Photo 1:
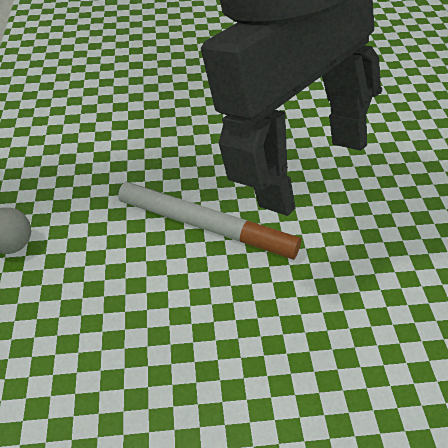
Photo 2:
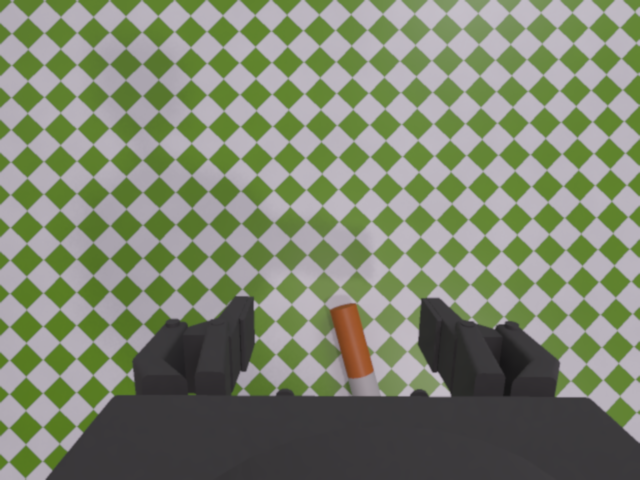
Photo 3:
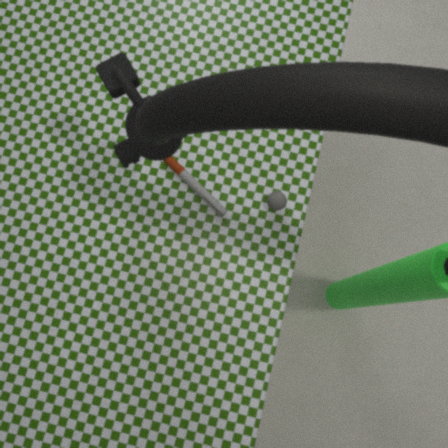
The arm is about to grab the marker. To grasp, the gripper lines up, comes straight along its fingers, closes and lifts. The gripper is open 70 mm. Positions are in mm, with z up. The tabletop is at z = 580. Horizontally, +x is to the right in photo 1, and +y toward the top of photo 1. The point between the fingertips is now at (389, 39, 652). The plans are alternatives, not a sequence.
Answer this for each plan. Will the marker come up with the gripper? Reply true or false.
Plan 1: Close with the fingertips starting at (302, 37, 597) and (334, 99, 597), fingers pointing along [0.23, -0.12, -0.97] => false
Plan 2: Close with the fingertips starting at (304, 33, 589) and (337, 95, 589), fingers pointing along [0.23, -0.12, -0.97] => true
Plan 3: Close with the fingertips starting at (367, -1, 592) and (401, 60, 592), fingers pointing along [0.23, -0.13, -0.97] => true
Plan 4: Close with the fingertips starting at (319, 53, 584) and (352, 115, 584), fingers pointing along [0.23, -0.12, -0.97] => true
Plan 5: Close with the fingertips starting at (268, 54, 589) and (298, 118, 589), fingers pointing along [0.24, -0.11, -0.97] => true
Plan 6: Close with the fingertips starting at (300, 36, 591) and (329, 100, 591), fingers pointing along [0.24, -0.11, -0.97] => true
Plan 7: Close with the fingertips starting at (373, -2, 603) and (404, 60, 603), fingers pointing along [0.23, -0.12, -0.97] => false
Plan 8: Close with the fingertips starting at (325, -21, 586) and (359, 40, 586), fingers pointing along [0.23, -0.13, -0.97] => false
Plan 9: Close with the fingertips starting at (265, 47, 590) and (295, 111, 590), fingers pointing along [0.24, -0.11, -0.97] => true
